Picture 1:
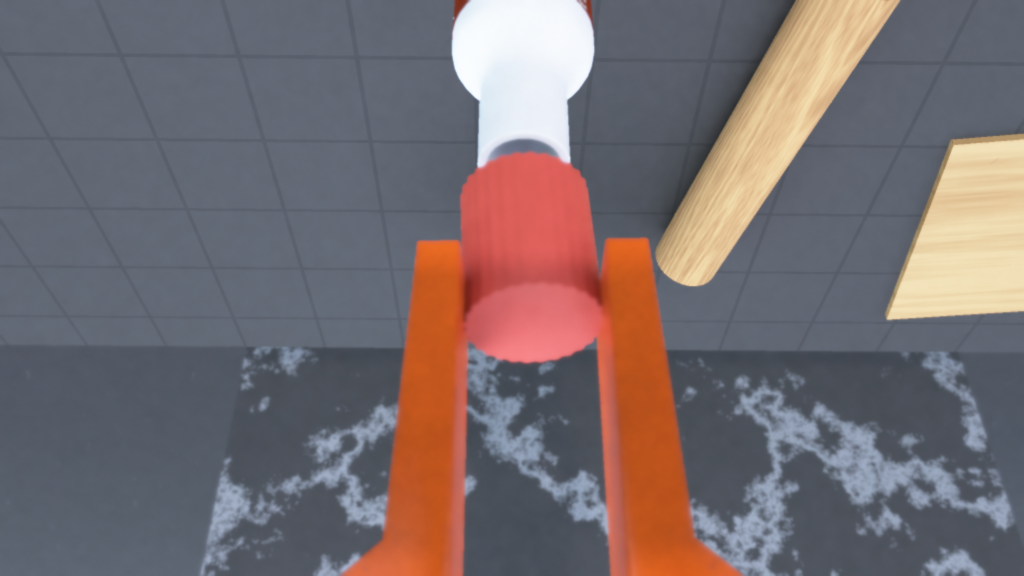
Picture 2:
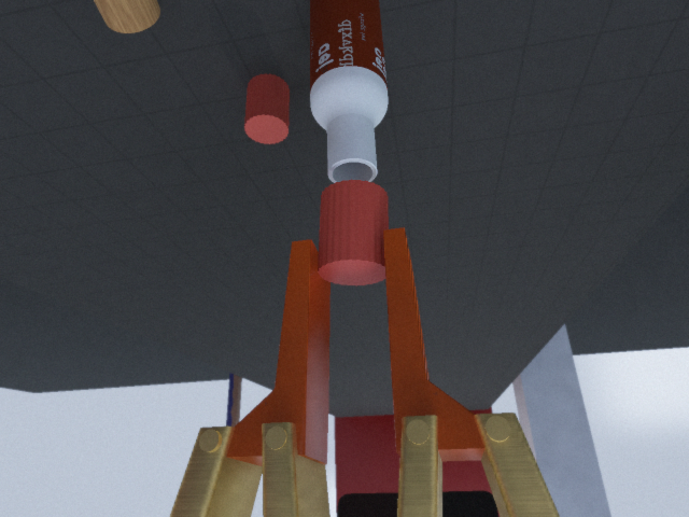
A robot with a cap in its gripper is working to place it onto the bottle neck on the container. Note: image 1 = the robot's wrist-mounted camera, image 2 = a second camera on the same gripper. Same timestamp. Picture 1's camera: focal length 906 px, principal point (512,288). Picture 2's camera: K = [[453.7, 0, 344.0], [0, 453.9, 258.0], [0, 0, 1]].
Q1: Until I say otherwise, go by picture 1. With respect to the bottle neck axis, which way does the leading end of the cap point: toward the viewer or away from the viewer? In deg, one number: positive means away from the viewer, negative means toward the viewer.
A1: +1
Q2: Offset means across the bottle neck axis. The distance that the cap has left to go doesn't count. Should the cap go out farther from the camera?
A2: Yes
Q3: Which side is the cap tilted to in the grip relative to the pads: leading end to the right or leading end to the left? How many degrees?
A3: 3° left
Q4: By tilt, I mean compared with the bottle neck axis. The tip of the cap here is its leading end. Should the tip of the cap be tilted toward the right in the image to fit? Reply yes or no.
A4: yes
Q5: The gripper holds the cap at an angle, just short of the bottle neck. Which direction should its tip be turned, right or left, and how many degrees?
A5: Right, 3 degrees
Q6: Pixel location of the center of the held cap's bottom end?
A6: (524,197)
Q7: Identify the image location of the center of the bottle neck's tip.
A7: (523,165)
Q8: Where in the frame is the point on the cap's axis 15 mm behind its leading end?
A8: (530,275)
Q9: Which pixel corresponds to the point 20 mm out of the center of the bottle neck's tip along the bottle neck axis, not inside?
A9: (524,265)
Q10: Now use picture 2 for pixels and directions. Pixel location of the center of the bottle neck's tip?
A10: (352,174)
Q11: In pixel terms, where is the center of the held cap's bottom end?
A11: (354,197)
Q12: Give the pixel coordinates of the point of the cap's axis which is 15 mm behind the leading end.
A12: (353,244)
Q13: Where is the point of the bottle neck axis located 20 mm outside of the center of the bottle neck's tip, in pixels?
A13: (355,234)
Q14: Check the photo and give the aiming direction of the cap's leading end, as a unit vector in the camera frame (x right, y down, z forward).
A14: [0.02, -0.92, 0.39]
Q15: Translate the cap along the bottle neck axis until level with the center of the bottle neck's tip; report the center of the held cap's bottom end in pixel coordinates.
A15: (353,176)
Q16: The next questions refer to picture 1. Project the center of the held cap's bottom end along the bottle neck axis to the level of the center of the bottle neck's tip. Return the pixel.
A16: (523,161)
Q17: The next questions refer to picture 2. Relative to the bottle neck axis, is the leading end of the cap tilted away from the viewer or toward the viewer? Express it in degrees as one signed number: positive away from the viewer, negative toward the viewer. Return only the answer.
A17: -1
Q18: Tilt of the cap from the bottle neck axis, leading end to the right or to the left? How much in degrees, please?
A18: 3° right
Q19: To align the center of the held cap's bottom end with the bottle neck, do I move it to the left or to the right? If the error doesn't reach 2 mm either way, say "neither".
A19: neither
